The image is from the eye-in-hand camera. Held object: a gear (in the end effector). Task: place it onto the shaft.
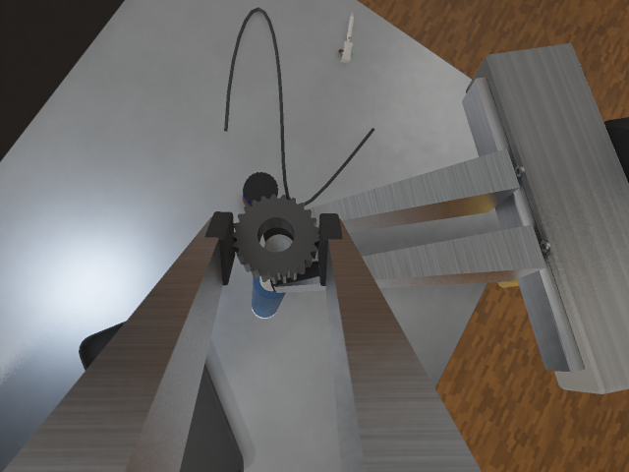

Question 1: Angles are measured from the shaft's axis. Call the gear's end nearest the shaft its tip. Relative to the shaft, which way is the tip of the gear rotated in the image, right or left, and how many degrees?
Right, 6 degrees

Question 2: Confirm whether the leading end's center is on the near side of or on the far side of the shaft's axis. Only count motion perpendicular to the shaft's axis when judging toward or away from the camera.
Far side

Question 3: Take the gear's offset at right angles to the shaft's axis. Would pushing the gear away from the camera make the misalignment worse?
Yes

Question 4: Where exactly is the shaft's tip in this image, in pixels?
(280, 248)

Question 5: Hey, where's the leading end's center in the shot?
(277, 243)

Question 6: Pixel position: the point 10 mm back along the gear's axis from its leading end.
(276, 235)

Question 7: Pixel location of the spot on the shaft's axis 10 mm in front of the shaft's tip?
(282, 241)

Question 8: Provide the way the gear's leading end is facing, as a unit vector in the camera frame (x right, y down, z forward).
[-0.05, 0.30, 0.95]

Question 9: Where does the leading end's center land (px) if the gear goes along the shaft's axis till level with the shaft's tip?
(276, 245)

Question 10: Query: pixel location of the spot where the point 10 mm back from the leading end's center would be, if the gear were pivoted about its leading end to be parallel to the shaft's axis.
(278, 236)

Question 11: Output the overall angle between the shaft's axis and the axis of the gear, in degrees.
6
